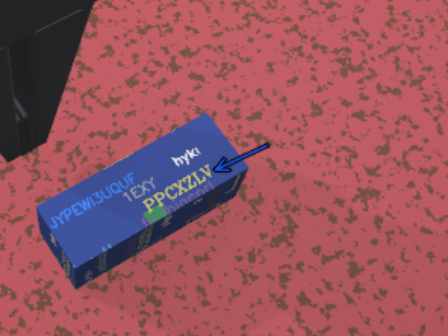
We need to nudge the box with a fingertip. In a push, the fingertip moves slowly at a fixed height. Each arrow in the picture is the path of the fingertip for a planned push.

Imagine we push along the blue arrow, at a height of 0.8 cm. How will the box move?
It slides along with almost no turn.
